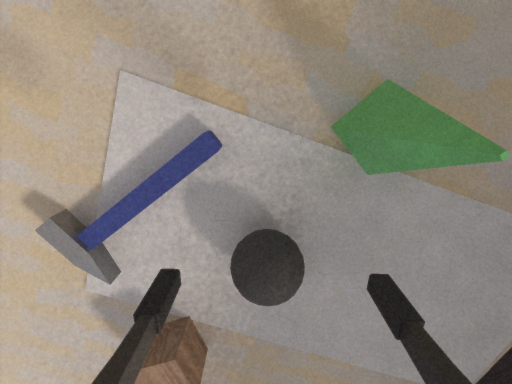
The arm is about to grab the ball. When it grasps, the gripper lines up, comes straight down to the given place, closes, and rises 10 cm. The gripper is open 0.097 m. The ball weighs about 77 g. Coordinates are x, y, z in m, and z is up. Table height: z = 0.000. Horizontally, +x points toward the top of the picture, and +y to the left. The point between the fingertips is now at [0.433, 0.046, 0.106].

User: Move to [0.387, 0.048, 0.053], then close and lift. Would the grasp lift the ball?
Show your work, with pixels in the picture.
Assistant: Open fingertips: [204, 282] and [329, 285]
Their height above the table: 0.053 m
Way in: clear.
The fingers overlap it by 0.010 m from their tips.
They meet a corner or a slope.
That's too steep for friction to hold.
Answer: No.
